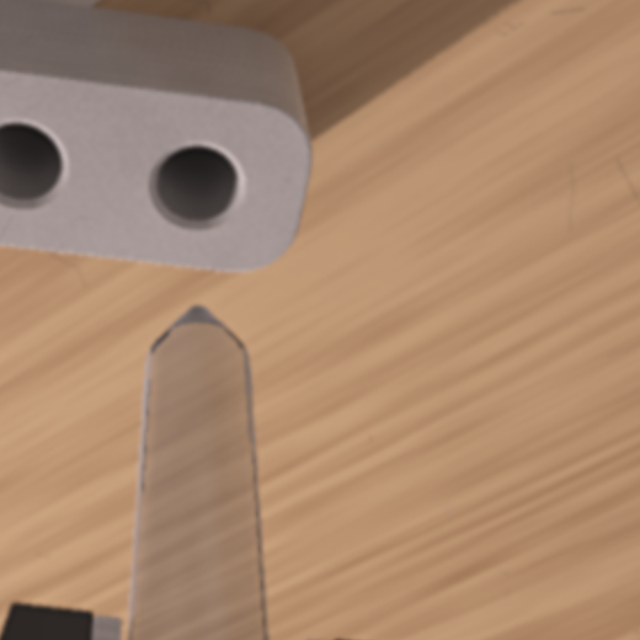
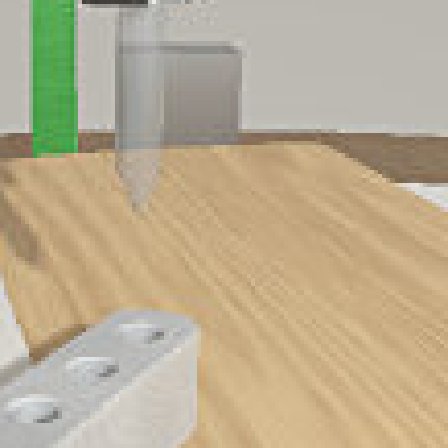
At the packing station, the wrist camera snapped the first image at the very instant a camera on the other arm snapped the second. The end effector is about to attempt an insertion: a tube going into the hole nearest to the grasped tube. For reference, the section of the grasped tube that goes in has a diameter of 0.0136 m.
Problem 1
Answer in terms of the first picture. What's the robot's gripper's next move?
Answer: It's lined up and straight, so slide it straight in.
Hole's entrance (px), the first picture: [197, 187]
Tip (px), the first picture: [198, 315]
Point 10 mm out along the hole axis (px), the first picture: [197, 214]
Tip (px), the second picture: [139, 210]
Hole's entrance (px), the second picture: [140, 331]
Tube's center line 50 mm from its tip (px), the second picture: [141, 45]
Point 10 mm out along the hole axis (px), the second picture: [140, 302]
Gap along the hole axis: 40 mm
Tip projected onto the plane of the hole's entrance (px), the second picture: [139, 331]
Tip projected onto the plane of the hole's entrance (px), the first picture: [198, 186]
